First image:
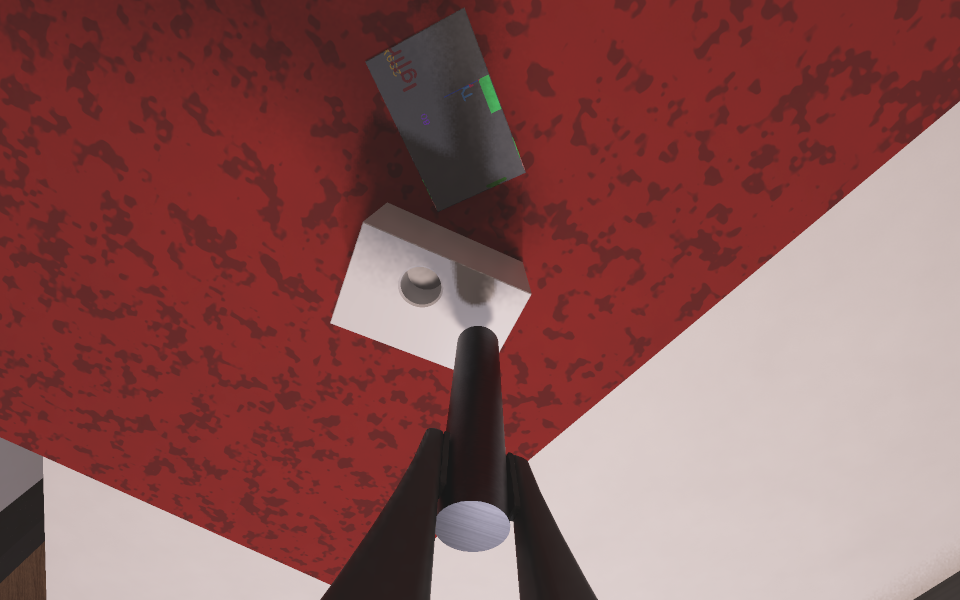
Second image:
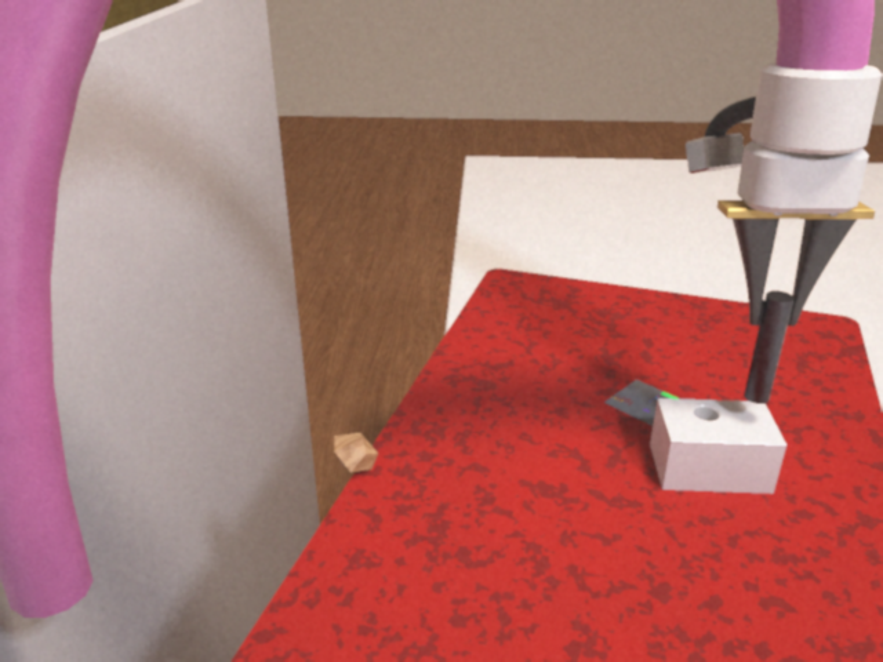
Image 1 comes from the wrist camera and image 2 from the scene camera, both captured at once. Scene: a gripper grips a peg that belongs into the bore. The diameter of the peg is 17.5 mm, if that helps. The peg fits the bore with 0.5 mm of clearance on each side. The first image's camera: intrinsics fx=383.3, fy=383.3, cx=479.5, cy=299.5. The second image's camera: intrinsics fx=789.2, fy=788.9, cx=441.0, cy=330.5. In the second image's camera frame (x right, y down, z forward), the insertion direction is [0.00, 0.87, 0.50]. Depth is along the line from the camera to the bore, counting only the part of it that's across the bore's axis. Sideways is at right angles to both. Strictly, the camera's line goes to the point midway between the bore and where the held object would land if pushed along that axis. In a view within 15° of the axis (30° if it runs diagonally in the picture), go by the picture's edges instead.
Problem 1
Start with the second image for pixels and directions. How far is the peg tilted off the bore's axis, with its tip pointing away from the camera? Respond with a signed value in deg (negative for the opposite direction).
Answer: -0.2
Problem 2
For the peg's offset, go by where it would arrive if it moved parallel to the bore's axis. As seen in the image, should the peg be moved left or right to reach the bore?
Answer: Left
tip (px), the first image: (477, 344)
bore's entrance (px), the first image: (420, 286)
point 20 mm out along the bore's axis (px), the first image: (413, 306)
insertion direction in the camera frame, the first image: [0.01, -0.41, 0.91]
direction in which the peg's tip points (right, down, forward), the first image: [0.01, -0.41, 0.91]
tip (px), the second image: (756, 397)
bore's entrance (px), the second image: (706, 413)
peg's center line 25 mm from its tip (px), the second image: (763, 367)
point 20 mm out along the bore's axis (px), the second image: (710, 390)
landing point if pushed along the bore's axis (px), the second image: (751, 419)
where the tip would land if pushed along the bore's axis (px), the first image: (478, 322)
